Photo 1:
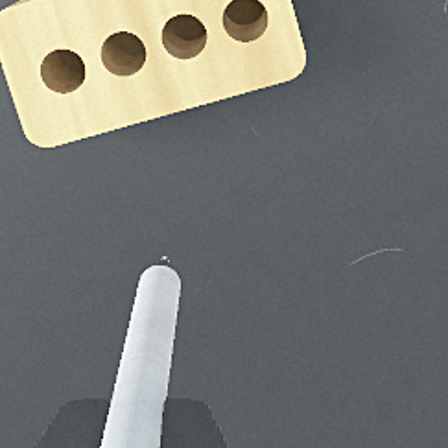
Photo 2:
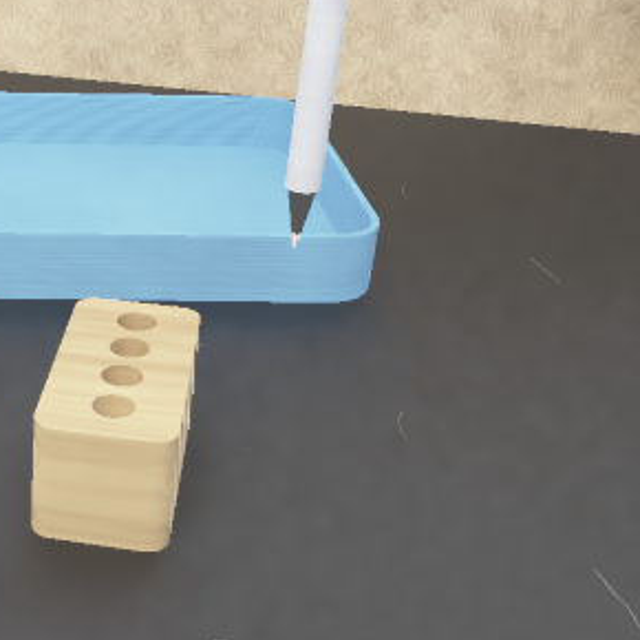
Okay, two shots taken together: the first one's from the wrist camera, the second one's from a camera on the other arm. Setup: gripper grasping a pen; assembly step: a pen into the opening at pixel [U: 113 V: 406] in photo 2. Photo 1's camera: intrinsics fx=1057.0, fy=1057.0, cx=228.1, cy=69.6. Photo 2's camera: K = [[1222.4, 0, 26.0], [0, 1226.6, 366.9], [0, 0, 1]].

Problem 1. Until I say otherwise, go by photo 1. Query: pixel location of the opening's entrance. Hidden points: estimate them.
(62, 71)
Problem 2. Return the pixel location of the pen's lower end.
(164, 257)
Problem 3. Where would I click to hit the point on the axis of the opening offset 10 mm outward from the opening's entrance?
(55, 79)
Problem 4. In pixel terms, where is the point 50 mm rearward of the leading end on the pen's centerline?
(144, 369)
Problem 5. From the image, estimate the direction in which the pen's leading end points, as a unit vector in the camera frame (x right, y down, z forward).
[0.00, -0.17, 0.98]
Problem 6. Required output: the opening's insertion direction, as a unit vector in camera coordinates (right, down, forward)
[0.00, -0.17, 0.98]
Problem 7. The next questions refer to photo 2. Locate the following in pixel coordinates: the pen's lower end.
(294, 246)
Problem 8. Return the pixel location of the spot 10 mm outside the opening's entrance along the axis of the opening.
(115, 370)
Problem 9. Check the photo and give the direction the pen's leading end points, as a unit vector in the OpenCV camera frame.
[-0.02, 0.87, 0.50]
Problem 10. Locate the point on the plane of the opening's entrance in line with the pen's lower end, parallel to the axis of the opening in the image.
(273, 391)
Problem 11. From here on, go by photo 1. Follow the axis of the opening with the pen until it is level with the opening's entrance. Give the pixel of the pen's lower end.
(175, 201)
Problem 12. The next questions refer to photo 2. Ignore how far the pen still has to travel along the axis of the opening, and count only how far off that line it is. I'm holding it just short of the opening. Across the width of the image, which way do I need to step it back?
To the left.
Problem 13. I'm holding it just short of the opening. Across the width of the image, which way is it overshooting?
To the right.
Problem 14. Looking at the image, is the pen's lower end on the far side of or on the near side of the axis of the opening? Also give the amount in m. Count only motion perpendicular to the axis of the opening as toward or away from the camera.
Far side, 0.0150 m
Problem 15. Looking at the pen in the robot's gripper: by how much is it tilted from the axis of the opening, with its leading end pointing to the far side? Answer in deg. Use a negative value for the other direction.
0
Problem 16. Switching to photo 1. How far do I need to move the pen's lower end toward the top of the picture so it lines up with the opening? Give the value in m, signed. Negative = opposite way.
0.0315
